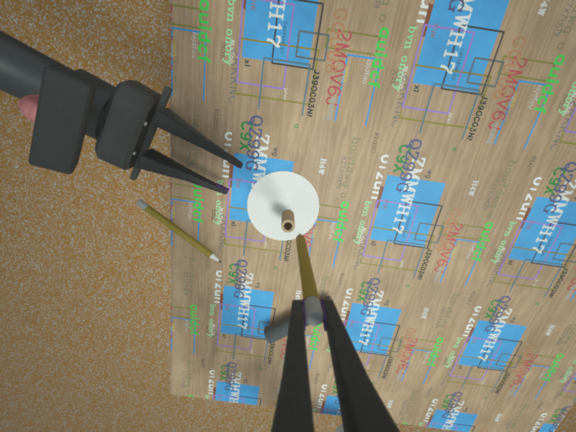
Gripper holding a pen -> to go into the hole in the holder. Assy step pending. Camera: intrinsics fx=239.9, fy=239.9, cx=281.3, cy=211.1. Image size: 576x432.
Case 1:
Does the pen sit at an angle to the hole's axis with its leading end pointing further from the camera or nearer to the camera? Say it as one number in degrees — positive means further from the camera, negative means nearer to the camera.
4

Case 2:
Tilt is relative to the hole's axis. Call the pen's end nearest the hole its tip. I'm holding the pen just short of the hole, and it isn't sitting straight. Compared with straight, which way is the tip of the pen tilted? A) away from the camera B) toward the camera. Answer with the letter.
A

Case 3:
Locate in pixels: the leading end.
(299, 233)

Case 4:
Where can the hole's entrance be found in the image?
(288, 226)

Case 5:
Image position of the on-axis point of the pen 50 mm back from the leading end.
(302, 249)

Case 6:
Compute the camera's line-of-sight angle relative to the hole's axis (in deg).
21 degrees

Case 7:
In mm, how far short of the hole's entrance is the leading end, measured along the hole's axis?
Unclear from this far: roughly 19 to 50 mm. A closer look would settle it.

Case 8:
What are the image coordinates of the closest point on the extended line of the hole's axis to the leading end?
(287, 235)

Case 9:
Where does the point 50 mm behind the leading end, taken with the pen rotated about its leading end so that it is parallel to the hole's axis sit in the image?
(301, 253)

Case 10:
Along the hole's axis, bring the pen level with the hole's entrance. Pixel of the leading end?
(298, 224)
